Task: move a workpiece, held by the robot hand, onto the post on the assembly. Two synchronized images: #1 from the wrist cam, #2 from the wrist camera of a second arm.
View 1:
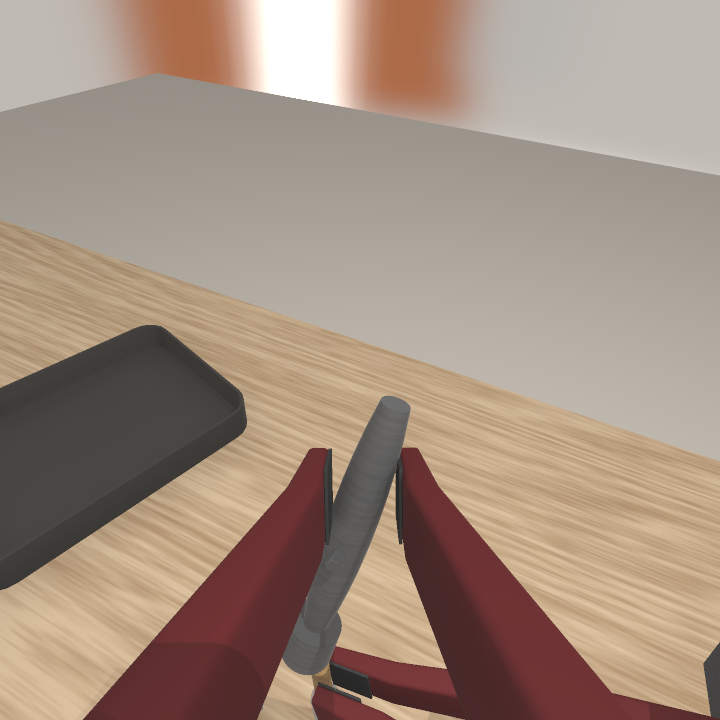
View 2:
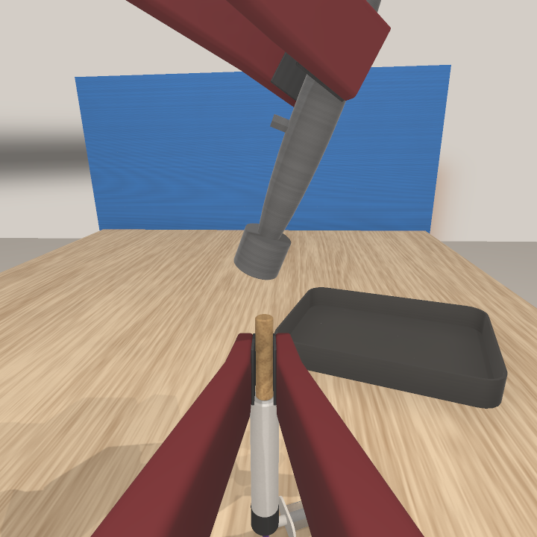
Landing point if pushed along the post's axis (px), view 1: (310, 671)
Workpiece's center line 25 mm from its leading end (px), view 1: (327, 589)
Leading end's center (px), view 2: (255, 267)
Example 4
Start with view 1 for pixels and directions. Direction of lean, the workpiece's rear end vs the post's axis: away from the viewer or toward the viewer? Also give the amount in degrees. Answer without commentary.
10.2° away
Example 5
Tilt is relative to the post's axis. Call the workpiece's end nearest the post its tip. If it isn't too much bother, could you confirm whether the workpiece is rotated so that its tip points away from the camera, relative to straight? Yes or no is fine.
No
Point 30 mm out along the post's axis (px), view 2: (264, 227)
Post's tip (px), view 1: (319, 664)
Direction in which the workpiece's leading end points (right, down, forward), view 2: [-0.35, 0.84, 0.41]
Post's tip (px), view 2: (264, 316)
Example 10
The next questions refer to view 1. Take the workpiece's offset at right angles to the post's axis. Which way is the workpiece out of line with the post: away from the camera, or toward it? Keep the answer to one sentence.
It is out of line toward the camera.
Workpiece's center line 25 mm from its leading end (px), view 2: (283, 197)
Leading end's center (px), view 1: (305, 649)
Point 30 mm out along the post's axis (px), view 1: (311, 622)
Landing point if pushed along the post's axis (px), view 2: (256, 314)
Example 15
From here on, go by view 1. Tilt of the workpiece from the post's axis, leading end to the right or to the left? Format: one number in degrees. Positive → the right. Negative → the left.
-21.1
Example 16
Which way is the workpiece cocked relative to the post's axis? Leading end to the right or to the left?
Left
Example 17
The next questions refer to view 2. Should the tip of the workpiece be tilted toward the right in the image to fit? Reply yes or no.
yes
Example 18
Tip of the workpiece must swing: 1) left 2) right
2
